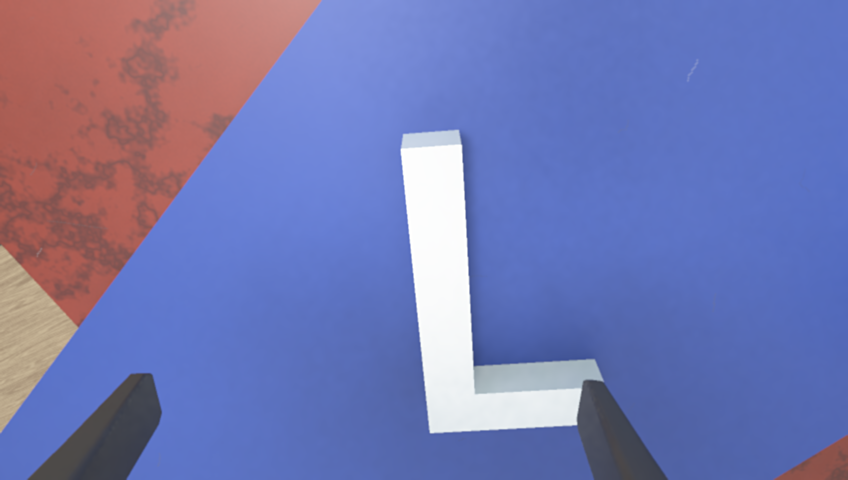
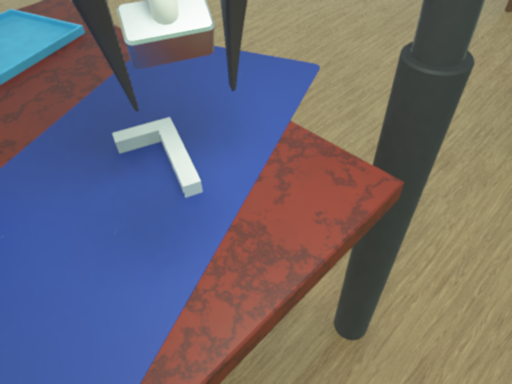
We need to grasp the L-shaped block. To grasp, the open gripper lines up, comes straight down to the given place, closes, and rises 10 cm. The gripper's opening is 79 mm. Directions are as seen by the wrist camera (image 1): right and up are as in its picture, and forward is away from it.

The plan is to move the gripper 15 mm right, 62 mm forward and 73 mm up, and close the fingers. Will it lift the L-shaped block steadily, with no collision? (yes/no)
no

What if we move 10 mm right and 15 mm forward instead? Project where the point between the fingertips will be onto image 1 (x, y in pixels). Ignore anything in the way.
(421, 378)

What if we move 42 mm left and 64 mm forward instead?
(249, 338)

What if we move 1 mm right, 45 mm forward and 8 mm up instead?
(388, 321)

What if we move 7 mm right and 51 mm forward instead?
(412, 346)

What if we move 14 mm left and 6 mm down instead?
(291, 429)

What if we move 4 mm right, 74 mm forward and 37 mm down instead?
(402, 449)
